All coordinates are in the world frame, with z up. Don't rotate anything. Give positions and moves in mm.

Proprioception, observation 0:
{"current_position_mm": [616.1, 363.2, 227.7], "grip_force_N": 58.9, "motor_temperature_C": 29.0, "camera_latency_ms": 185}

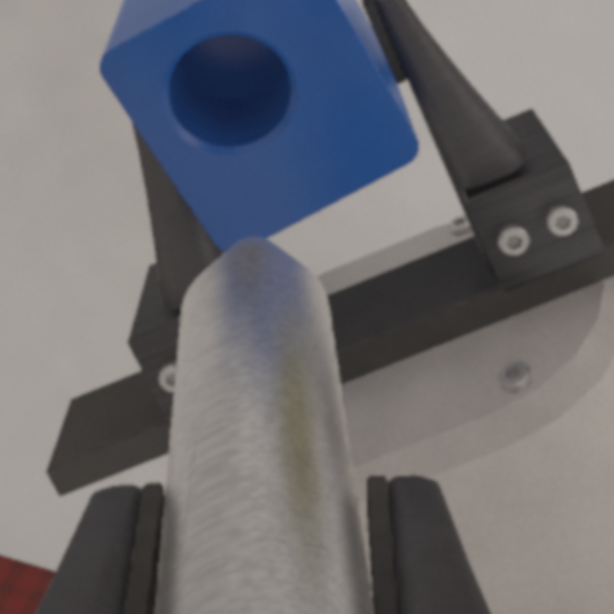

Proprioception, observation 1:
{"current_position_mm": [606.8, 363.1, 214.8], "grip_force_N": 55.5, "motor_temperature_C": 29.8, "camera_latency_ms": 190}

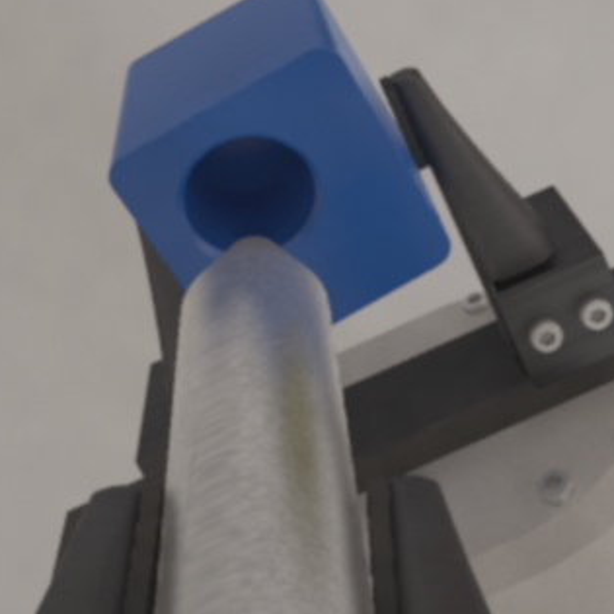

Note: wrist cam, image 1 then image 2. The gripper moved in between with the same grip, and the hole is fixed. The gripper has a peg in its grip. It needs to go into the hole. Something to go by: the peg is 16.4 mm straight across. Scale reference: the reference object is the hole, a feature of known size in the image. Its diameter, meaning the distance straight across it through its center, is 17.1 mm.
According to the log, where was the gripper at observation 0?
[616.1, 363.2, 227.7]
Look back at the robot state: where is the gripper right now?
[606.8, 363.1, 214.8]
